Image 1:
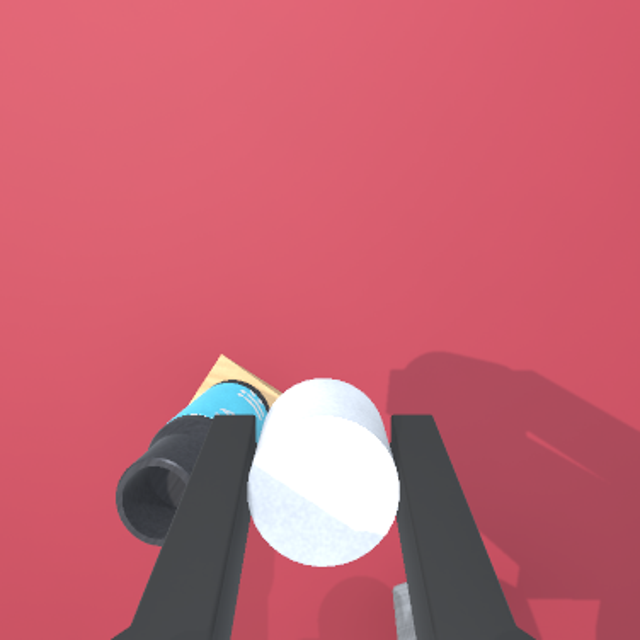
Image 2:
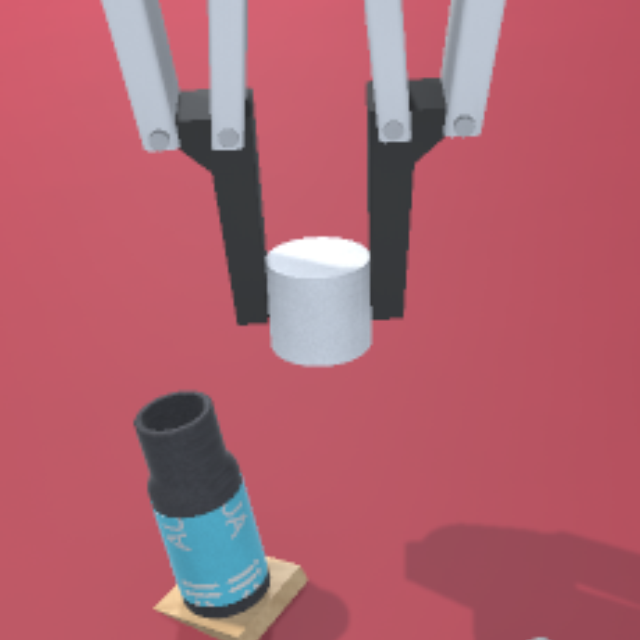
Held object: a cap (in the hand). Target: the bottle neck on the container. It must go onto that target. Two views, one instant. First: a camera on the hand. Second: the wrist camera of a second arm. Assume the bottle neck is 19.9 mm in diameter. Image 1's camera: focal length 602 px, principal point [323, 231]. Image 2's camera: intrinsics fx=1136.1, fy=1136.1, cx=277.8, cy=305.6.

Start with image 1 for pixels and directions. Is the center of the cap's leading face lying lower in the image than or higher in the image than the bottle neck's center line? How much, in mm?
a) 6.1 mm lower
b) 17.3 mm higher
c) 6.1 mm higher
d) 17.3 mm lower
b
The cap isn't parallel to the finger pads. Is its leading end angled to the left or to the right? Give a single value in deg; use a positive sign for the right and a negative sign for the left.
0
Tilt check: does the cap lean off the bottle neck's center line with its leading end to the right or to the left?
Left
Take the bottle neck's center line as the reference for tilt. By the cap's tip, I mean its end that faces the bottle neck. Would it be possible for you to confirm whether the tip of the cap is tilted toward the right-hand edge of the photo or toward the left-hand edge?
It is tilted toward the left-hand edge.
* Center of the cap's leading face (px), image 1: [323, 439]
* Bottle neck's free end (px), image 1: [156, 502]
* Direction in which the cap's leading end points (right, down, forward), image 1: [0.00, -0.02, 1.00]
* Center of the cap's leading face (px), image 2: [321, 342]
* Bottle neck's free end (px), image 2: [172, 411]
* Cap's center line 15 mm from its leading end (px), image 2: [318, 289]
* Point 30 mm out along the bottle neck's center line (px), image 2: [139, 304]
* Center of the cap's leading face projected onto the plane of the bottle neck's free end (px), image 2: [323, 350]
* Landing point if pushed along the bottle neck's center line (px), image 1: [325, 435]
